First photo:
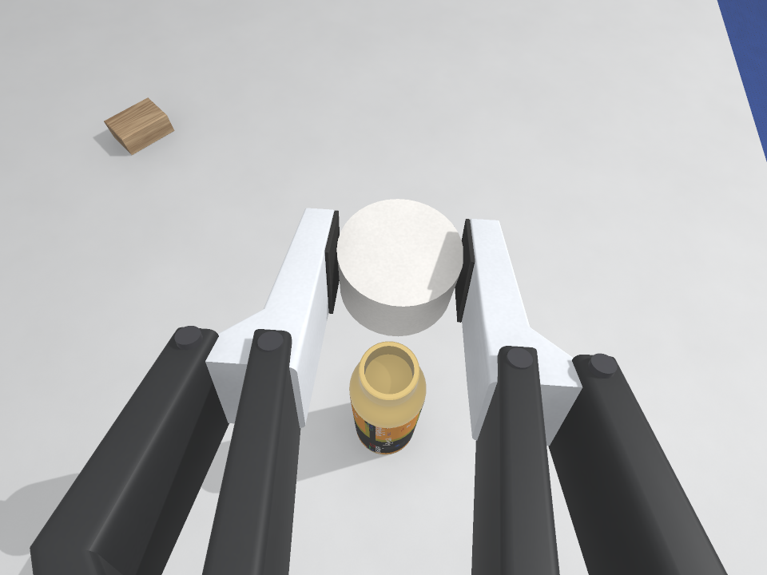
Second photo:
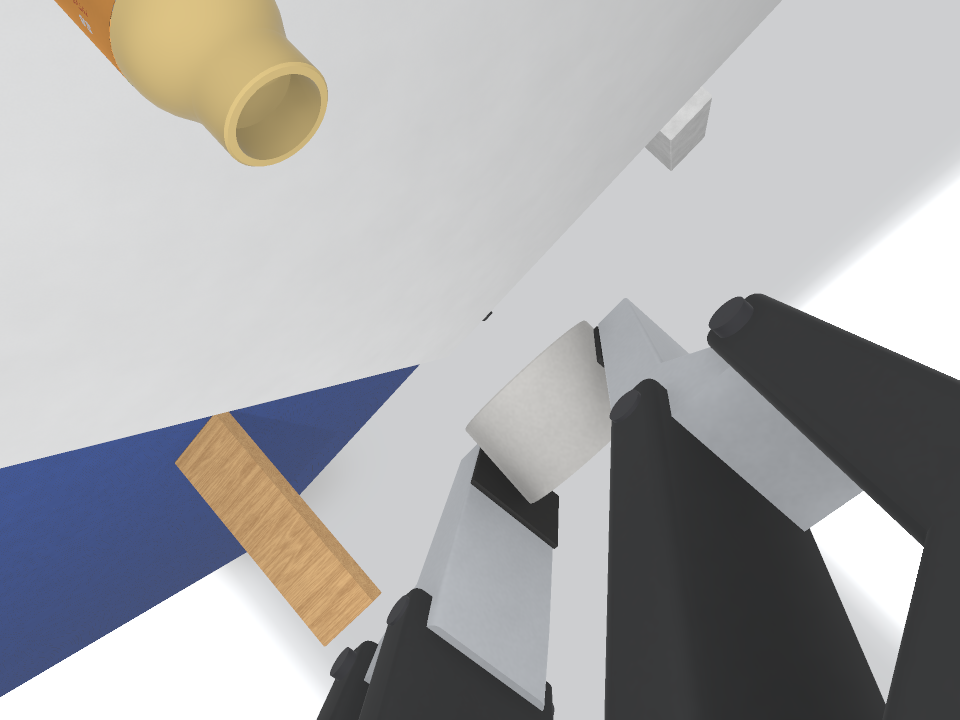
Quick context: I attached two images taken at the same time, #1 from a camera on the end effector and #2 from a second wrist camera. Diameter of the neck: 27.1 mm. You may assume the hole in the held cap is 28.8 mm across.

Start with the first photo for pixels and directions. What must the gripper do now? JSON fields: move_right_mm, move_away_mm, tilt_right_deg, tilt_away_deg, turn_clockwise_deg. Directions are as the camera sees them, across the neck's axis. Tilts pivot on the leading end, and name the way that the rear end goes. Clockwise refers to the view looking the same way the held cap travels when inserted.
{"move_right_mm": -0.1, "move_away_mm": 0.3, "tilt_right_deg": -1, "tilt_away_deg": 0, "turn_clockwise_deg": 0}

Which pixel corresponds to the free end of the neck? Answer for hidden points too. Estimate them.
(389, 369)

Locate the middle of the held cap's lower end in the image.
(395, 284)

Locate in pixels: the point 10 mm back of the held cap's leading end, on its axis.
(398, 267)

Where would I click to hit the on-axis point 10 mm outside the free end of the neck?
(389, 361)

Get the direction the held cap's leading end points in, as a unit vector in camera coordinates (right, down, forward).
[-0.05, 0.47, 0.88]

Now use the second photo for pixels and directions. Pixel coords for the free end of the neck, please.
(280, 119)

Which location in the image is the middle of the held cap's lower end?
(525, 375)

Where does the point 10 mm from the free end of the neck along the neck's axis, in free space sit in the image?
(309, 148)

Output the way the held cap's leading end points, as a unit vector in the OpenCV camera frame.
[-0.67, -0.73, 0.13]

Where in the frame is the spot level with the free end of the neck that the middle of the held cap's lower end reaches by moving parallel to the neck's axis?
(279, 119)

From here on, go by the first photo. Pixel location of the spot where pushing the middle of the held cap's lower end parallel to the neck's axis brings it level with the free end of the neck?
(389, 370)
